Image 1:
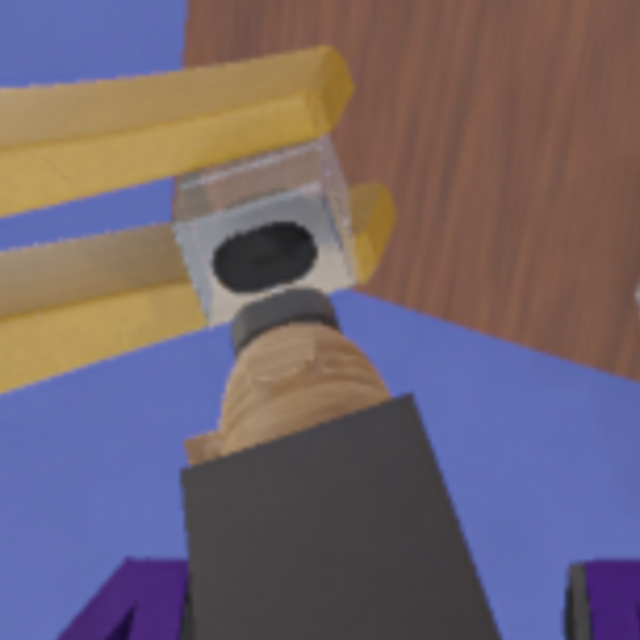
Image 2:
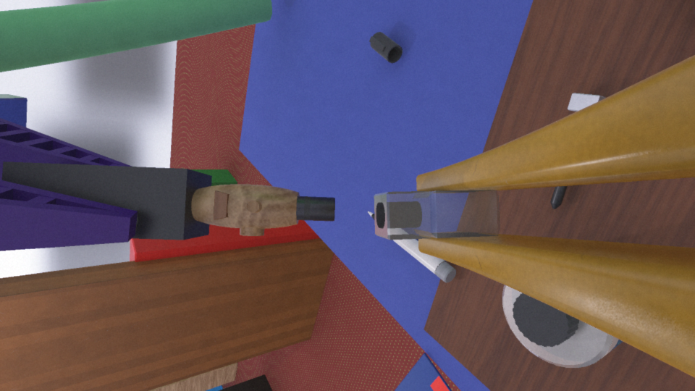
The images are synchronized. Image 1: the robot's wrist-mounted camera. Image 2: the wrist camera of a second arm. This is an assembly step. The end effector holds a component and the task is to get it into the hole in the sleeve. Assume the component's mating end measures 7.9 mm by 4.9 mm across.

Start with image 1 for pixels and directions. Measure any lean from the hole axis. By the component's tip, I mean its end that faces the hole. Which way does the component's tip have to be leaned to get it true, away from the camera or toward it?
Away
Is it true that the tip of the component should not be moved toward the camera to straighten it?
Yes
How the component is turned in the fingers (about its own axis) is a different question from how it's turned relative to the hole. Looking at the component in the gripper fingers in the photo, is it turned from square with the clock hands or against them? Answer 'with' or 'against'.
against
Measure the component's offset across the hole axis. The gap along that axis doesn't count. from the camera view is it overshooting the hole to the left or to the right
to the right
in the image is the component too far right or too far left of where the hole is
too far right
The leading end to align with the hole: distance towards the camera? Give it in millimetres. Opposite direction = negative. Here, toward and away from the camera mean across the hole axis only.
1.1
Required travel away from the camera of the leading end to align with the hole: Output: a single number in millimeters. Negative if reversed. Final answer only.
-1.1
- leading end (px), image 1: [282, 320]
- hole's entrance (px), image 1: [264, 258]
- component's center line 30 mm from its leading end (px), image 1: [333, 536]
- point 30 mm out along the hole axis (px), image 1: [259, 435]
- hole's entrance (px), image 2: [380, 215]
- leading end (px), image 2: [334, 209]
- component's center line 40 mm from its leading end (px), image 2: [139, 202]
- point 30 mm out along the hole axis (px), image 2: [233, 219]
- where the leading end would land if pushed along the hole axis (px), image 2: [379, 208]
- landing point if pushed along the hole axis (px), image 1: [282, 271]
